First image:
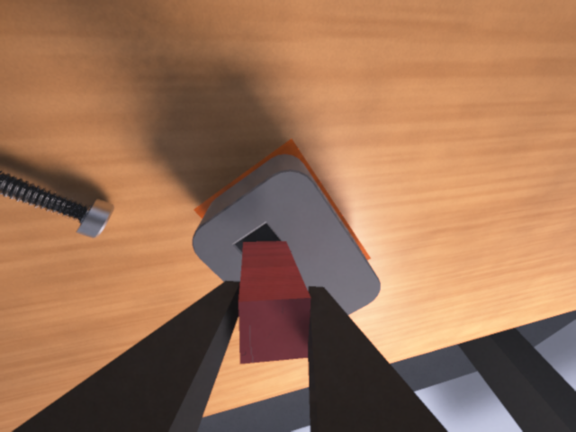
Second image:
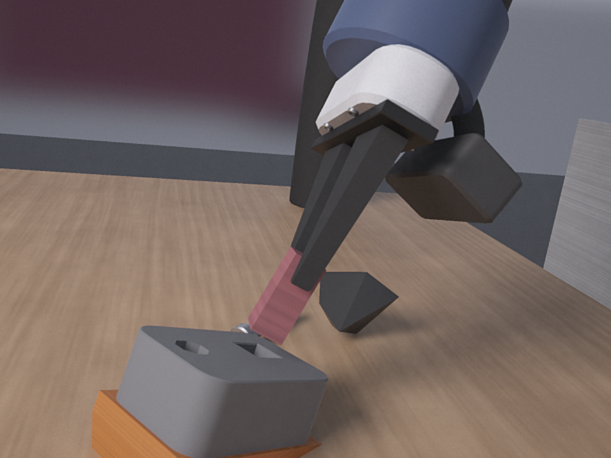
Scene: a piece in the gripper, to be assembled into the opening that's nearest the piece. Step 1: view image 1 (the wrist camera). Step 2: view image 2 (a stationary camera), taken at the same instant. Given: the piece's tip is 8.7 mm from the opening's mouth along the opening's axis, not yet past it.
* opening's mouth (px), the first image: (262, 248)
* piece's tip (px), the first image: (264, 261)
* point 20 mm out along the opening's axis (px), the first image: (260, 281)
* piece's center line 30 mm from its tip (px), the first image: (272, 312)
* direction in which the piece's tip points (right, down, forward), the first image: [-0.15, -0.23, 0.96]
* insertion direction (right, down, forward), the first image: [-0.07, -0.41, 0.91]
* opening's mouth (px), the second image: (257, 350)
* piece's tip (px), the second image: (264, 331)
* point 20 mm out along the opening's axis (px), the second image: (272, 306)
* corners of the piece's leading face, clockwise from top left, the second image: (247, 318), (276, 333), (281, 345), (250, 329)
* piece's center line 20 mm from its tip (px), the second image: (287, 291)
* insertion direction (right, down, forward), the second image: [-0.32, 0.95, 0.03]
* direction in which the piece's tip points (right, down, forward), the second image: [-0.51, 0.86, 0.05]
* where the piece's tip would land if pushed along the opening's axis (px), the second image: (257, 350)
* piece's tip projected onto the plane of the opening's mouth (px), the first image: (265, 248)

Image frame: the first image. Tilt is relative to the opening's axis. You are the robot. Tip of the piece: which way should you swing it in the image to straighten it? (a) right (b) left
a

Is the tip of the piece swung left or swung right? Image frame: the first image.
It's swung left.

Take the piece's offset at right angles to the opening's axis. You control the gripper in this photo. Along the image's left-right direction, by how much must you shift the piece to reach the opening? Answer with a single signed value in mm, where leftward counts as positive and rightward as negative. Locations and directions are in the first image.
+1.2 mm

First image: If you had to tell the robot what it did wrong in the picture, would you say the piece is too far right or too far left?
I'd say it's too far right.

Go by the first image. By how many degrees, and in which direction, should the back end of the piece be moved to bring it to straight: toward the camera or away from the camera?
11°, away from the camera

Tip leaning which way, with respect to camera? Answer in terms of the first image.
Away from the camera.

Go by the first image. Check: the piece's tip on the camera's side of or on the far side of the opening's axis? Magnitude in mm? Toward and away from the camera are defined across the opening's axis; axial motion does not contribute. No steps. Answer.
far side, 0.3 mm
